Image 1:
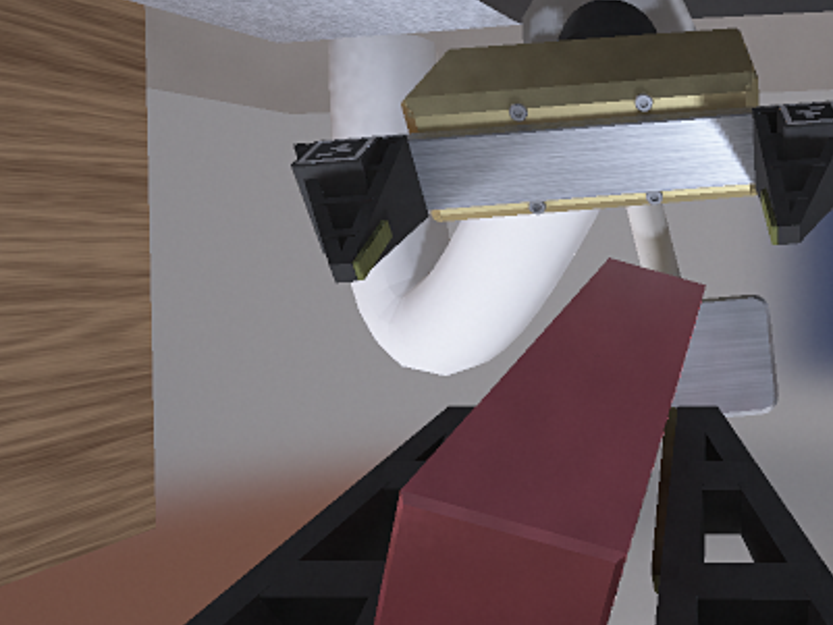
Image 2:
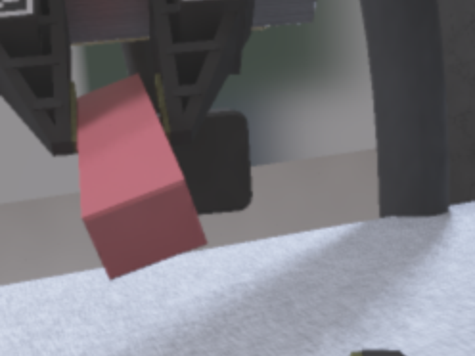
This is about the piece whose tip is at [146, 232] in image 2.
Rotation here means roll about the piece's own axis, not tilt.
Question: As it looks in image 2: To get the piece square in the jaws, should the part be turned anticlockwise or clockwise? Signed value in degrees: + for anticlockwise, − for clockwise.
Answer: -16
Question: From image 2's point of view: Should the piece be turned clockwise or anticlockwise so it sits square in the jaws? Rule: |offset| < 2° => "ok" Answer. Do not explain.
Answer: Clockwise
